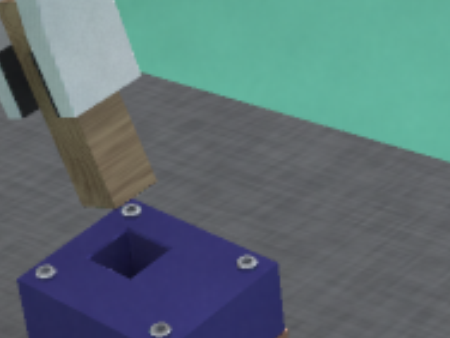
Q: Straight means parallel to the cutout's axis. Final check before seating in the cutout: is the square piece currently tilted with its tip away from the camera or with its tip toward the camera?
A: It is tilted with its tip 16° toward the camera.

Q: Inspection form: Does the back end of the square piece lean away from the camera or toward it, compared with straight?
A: The back end leans 16° away from the camera.

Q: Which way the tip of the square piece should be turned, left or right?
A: It should be turned to the left.
